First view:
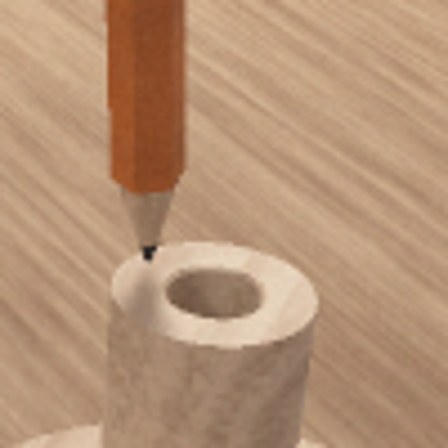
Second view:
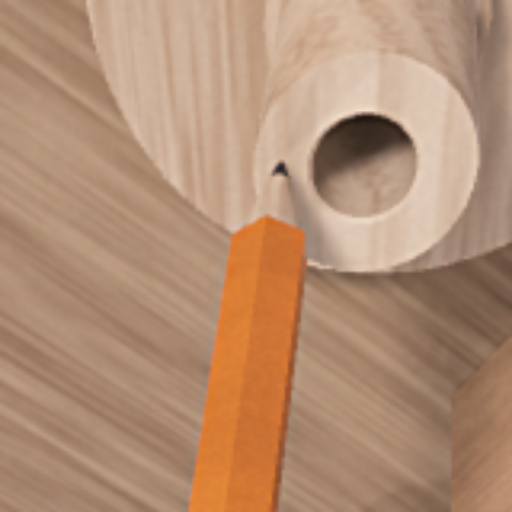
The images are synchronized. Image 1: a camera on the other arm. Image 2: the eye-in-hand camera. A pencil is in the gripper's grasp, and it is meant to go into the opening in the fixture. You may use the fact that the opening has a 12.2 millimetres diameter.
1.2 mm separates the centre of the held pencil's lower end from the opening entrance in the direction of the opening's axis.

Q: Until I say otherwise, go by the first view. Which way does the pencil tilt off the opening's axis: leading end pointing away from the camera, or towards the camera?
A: away

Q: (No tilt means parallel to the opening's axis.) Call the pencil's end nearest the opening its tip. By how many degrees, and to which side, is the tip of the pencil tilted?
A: 4° to the right

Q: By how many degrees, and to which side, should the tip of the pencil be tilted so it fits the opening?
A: 4° to the left

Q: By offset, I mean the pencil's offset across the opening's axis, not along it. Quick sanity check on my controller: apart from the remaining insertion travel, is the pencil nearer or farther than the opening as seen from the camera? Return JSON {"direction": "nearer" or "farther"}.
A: {"direction": "farther"}

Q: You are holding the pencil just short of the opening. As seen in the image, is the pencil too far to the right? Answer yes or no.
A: No
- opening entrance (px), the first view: (214, 291)
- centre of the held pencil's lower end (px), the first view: (148, 260)
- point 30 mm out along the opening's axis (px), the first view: (237, 68)
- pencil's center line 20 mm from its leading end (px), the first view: (147, 128)
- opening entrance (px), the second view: (363, 170)
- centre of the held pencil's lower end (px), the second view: (281, 164)
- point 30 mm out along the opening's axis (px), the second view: (350, 329)
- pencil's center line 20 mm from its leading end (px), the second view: (263, 294)
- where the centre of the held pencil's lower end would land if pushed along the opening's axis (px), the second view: (282, 158)
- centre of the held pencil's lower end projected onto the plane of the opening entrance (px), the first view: (148, 269)
